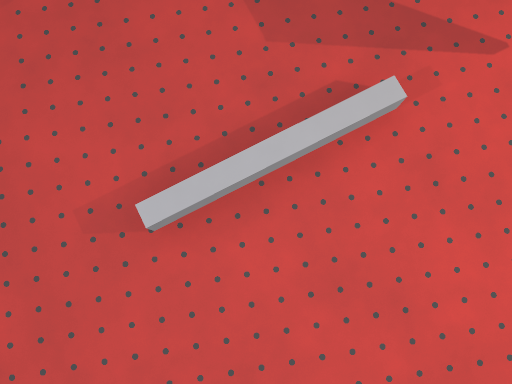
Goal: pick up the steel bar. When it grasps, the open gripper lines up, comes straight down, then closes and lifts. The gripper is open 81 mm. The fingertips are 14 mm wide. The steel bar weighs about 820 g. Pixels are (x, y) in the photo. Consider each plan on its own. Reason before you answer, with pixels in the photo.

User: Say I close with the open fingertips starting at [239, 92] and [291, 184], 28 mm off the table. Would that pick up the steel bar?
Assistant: Way in: clear.
Between the pads: nothing. They close 3 mm short of it.
Answer: No

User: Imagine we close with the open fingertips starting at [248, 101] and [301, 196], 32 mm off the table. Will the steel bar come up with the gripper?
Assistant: Way in: clear.
Between the pads: nothing. They close 7 mm short of it.
Answer: No

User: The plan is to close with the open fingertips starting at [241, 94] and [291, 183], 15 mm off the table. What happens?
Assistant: Way in: clear.
The fingers overlap it by 10 mm from their tips.
Width at the pads: 19 mm
Once gripped, the pads press on it head-on.
Weight: about 820 g
Center of mass: [273, 153], 0 mm horizontally from the middle of where it's gripped
The pads can hold that.
Answer: It's held firmly, and lifts cleanly.

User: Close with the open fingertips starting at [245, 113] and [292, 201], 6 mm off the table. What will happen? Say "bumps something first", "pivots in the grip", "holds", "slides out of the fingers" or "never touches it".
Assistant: Way in: clear.
The fingers overlap it by 19 mm from their tips.
Width at the pads: 18 mm
Once gripped, the pads press on it head-on.
Weight: about 820 g
Center of mass: [273, 153], 4 mm horizontally from the middle of where it's gripped
The pads can hold that.
Answer: holds

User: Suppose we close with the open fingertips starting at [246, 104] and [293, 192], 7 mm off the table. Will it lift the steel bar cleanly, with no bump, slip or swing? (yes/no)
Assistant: Way in: clear.
The fingers overlap it by 17 mm from their tips.
Width at the pads: 18 mm
Once gripped, the pads press on it head-on.
Weight: about 820 g
Center of mass: [273, 153], 0 mm horizontally from the middle of where it's gripped
The pads can hold that.
Answer: yes
